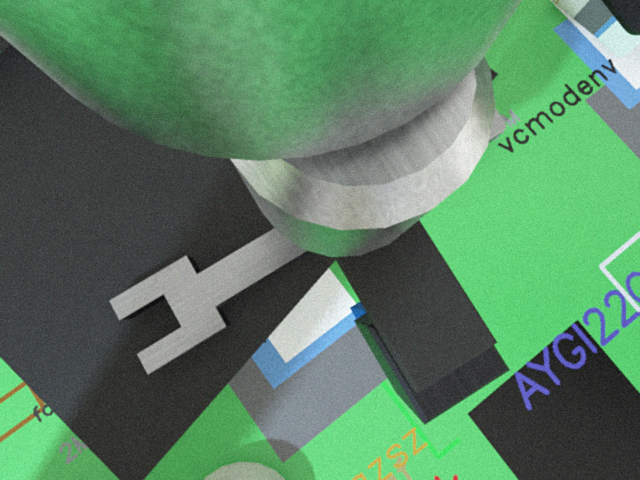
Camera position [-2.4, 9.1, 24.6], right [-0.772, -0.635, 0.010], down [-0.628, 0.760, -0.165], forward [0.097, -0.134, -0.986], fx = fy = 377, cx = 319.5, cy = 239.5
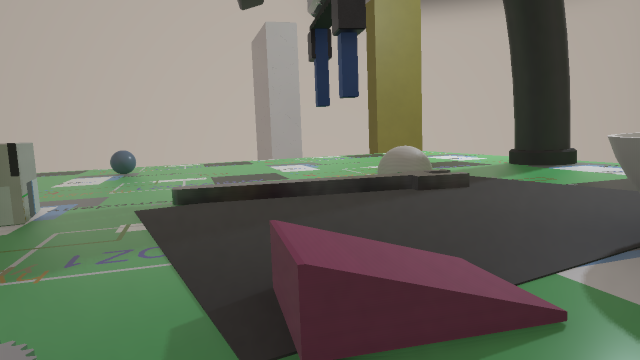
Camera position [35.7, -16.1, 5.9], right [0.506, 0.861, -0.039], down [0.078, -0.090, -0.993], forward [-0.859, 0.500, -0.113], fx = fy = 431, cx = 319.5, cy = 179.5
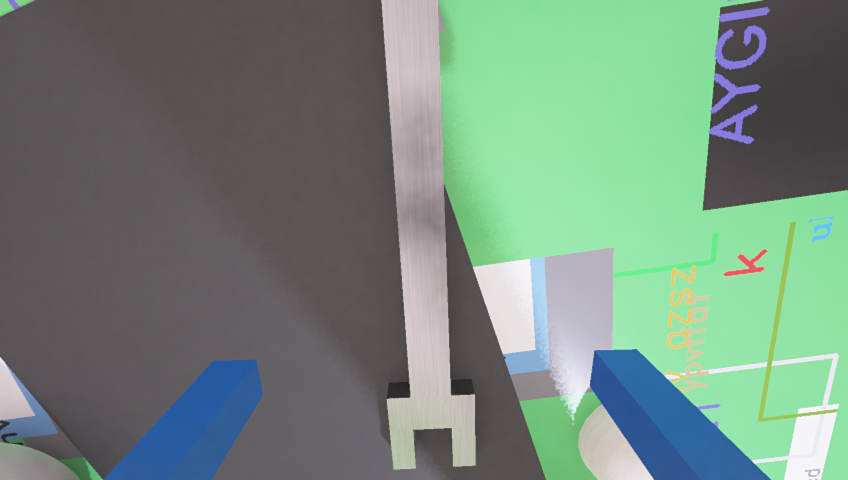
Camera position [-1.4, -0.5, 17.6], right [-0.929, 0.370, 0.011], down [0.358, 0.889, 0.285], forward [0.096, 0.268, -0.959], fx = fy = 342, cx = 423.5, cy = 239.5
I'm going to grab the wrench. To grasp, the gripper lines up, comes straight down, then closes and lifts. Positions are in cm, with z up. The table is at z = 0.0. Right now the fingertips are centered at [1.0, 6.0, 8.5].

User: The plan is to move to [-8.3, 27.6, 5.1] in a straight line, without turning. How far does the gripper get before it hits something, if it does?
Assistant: All the way
